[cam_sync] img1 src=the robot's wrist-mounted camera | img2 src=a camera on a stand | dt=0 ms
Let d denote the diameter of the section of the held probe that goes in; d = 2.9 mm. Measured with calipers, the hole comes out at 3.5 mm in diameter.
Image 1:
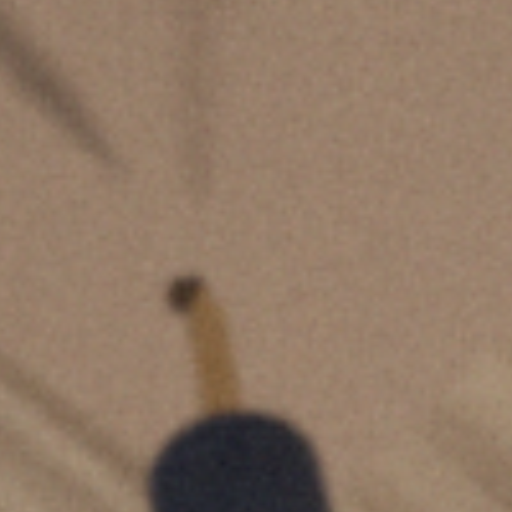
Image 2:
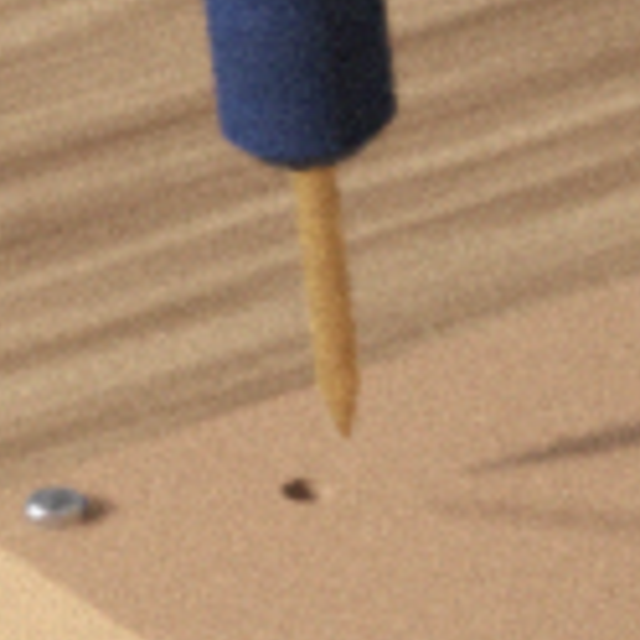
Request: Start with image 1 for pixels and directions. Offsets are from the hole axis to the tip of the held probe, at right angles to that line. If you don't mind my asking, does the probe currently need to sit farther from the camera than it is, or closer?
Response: farther
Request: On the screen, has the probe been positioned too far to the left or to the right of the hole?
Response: It has been positioned too far to the right.
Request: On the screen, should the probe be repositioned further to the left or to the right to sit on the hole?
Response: It should be repositioned further to the left.
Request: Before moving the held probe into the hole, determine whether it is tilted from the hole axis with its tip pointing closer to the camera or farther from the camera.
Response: closer
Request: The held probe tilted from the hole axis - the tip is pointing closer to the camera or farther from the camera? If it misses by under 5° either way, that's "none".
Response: none
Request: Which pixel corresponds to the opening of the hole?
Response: (188, 295)
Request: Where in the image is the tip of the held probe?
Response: (201, 289)
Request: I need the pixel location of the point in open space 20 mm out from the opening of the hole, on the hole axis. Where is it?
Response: (184, 431)
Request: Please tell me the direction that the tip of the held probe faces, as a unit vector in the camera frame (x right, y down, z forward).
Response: [-0.13, -0.49, 0.86]
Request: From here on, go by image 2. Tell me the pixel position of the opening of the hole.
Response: (307, 490)
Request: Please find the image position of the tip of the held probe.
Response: (346, 438)
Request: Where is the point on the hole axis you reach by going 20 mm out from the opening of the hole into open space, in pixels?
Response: (301, 216)
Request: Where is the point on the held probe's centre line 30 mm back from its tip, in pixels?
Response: (298, 35)
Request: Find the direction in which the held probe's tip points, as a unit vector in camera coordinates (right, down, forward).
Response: [0.19, 0.86, 0.48]
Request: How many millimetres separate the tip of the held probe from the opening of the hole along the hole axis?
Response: 5 mm
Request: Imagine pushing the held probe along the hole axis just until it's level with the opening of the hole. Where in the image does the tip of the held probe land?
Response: (347, 500)
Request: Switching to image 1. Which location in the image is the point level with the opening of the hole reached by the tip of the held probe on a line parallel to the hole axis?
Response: (202, 261)
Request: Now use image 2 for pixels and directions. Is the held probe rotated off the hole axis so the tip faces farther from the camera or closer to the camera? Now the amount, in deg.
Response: farther, 5°
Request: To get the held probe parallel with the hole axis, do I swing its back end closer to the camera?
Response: no
